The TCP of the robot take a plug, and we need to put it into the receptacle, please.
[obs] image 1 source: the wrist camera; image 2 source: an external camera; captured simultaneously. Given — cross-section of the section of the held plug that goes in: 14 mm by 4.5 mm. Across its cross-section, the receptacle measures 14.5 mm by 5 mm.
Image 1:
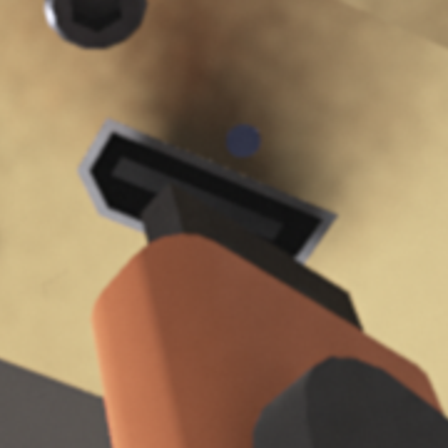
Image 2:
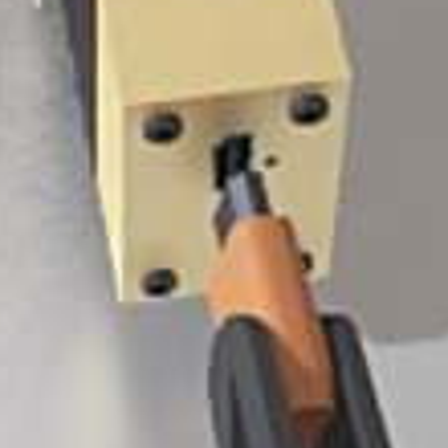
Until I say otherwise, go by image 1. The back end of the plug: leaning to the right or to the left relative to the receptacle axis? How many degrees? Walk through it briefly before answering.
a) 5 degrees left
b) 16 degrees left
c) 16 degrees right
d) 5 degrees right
Tip at [236, 262]
10 mm back along its center line: [267, 363]
If it were straight, that would be at [253, 366]
The difference has a component of 14.6 px to the right
At about 18.42 px/mm, that's 14.6 / 18.42 = 0.8 mm
Its back end leans asin(0.8 / 10) = 5° that way, so its tip points to the left
=> d

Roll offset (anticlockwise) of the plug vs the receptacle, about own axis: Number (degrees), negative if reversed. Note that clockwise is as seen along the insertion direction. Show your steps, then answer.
Across its tip, its midline runs from [212, 288] to [260, 235]
Matched to the receptacle, that would run from [217, 290] to [255, 232]
So it's rolled about 11° clockwise
=> -11

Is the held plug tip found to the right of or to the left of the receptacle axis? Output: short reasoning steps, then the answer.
Tip at [236, 262], receptacle at [199, 206]
Gap along the axis ≈ 3.8 mm
Pushed straight in, it lands at [230, 226]
Its miss has a component of 27.8 px to the right
Scale that way ≈ 16.54 px/mm
Offset = 27.8 / 16.54 = 1.7 mm
=> Right

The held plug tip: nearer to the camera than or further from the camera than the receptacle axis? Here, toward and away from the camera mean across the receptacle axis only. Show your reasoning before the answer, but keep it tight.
Image 1: tip at [236, 262], receptacle at [199, 206]
Image 2: tip at [234, 198], receptacle at [233, 166]
Let g be the gap along the axis, d the offset away from image 1's camera, and s the offset to the right in image 1
s ≈ 1.7 mm
In image 1 it looks 3.6 mm out along the axis: 0.55 g + 0.83 d - 0.01 s = 3.6
In image 2 it looks 4.4 mm out along the axis: 0.83 g + 0.26 d + 0.5 s = 4.4
Solving: g = 3.7 mm, d = 1.9 mm
=> Further

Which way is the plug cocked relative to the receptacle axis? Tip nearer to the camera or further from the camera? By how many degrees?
0 degrees

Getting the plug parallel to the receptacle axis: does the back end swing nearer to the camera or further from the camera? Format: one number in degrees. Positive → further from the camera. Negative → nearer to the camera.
0
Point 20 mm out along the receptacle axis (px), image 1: [228, 419]
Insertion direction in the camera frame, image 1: [0.01, -0.60, 0.80]
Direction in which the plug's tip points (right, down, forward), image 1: [-0.06, -0.58, 0.81]
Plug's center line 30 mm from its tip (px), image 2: [283, 383]
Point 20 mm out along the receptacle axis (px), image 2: [258, 284]
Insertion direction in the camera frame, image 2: [-0.14, -0.86, 0.49]
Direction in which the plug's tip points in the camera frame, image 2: [-0.19, -0.88, 0.44]
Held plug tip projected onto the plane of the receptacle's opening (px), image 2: [229, 176]

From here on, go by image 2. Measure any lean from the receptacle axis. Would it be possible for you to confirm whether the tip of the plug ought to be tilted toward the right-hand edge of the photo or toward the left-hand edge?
It ought to be tilted toward the right-hand edge.
